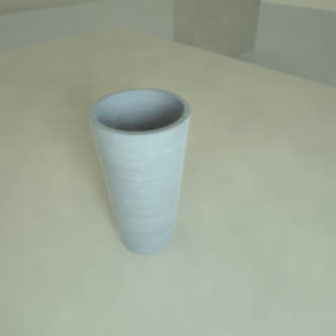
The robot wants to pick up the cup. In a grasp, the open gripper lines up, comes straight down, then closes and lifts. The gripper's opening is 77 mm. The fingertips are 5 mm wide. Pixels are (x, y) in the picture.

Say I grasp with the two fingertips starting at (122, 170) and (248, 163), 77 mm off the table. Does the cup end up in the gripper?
No
